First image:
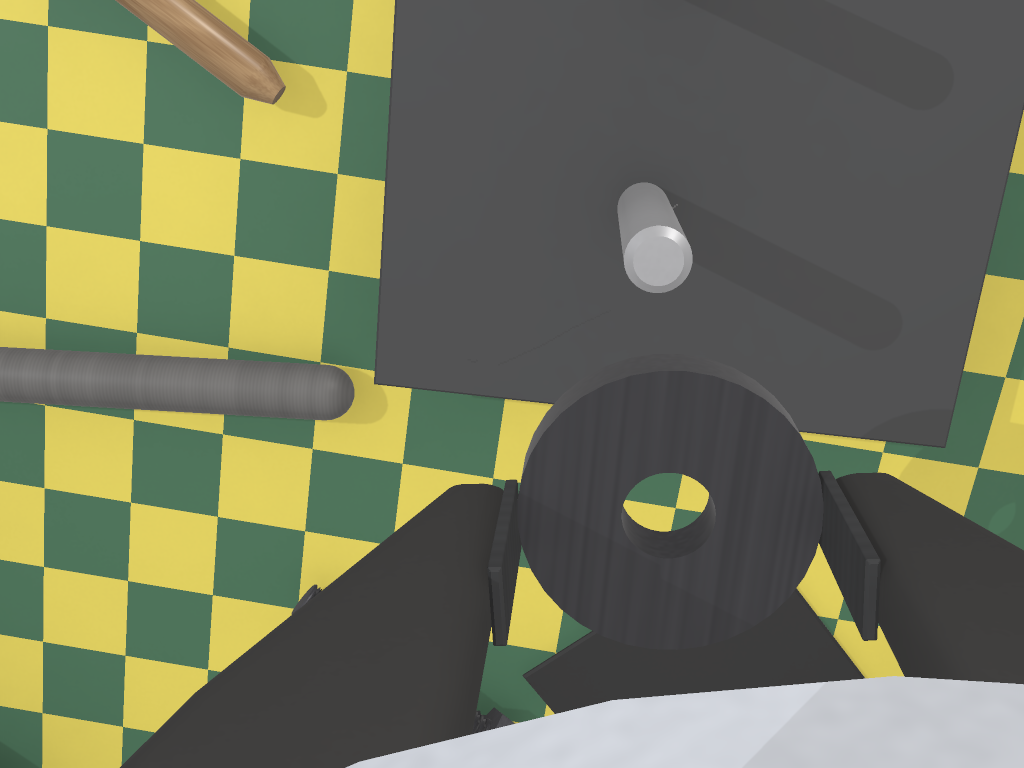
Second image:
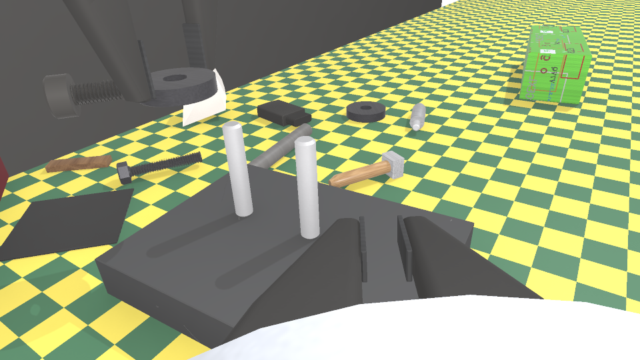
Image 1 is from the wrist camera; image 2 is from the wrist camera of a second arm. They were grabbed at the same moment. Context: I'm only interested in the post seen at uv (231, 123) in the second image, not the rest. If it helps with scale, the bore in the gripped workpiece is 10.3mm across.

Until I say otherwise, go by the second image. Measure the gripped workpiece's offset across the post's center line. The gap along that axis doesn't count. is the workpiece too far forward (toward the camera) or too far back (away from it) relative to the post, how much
too far back, 15.8 mm
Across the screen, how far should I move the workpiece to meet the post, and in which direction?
19.5 mm to the right
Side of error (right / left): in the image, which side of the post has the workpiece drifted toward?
Left
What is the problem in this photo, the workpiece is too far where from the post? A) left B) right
A
